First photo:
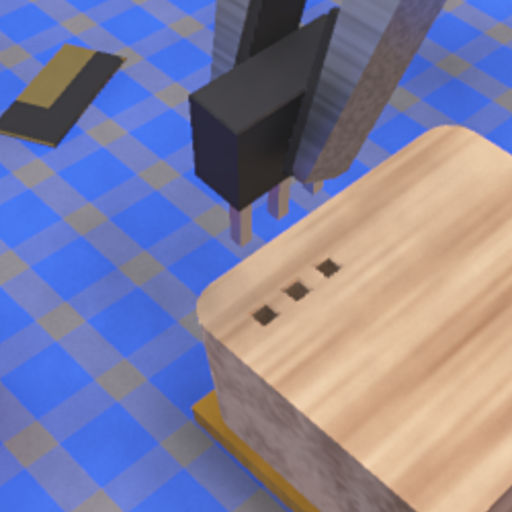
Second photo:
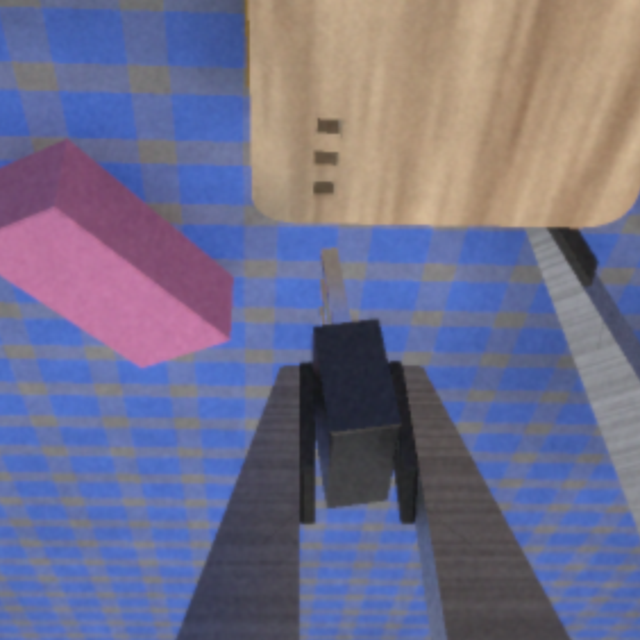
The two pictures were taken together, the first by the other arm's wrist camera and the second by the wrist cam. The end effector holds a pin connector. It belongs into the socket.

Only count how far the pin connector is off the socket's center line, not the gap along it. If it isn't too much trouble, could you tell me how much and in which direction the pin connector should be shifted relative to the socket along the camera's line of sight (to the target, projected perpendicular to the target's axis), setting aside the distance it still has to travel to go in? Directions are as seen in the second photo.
3 mm toward the camera

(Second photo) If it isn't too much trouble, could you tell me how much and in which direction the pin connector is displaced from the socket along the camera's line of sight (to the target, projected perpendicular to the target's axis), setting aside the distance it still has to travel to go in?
3 mm away from the camera

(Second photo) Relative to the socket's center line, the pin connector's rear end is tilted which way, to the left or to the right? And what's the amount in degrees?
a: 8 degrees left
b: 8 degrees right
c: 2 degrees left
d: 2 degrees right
b

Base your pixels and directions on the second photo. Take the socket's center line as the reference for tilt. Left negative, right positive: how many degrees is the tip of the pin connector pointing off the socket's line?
-8°
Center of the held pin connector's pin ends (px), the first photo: (278, 212)
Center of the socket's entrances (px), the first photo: (297, 289)
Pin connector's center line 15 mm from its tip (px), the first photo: (280, 147)
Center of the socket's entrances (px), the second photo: (326, 160)
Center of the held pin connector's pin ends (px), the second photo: (327, 282)
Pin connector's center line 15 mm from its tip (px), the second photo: (343, 370)
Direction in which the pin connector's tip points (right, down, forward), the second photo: [-0.14, -0.77, 0.63]
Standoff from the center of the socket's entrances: 22 mm
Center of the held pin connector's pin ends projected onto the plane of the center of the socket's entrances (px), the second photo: (325, 170)
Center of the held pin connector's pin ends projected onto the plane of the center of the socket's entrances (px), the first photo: (286, 297)
